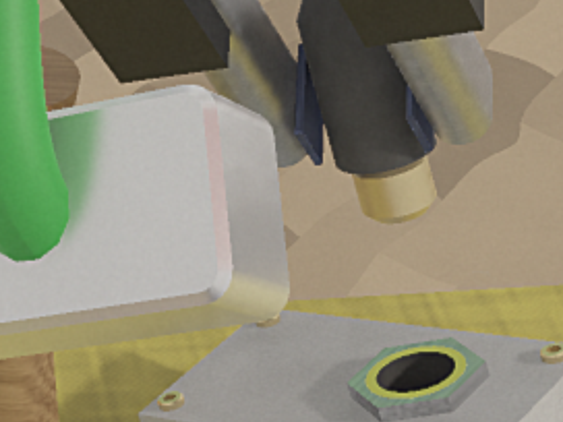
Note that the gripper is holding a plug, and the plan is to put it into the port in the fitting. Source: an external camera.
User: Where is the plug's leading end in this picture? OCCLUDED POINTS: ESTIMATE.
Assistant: (401, 212)
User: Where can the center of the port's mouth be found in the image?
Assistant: (415, 371)
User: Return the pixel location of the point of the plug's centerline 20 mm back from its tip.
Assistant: (378, 126)
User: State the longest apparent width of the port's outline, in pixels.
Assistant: 81 px
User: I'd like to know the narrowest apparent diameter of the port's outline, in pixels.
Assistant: 38 px
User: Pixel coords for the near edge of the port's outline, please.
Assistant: (420, 390)
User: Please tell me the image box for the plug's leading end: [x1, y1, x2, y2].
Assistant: [375, 200, 427, 224]
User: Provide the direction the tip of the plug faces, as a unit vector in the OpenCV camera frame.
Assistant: [0.29, 0.93, 0.23]
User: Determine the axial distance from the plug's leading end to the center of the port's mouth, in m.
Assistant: 0.028 m
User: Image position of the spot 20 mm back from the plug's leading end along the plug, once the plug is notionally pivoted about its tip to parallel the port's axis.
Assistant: (379, 128)
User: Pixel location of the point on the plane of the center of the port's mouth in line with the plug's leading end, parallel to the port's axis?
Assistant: (432, 325)
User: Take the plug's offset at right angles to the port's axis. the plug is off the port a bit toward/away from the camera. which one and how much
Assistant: away, 19 mm
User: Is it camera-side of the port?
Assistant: No.
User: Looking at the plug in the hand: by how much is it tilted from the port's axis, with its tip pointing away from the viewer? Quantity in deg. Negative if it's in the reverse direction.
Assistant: -2
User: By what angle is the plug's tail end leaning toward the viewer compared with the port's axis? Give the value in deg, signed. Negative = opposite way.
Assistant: -2
